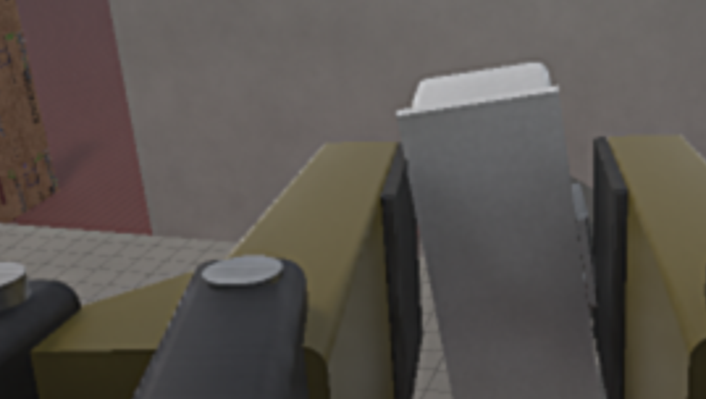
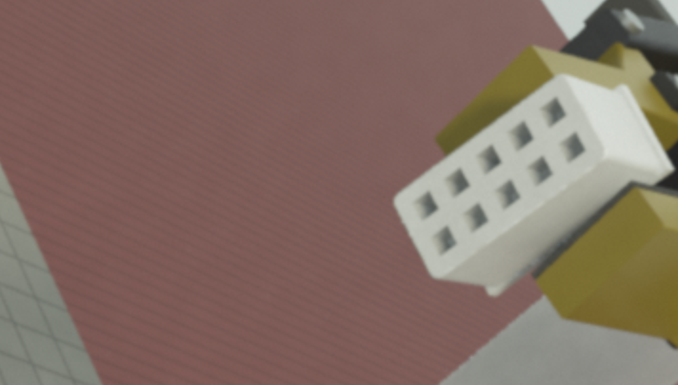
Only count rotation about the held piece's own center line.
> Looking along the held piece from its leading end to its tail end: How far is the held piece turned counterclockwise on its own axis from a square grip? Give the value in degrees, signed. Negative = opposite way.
-8

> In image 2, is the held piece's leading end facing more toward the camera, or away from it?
toward
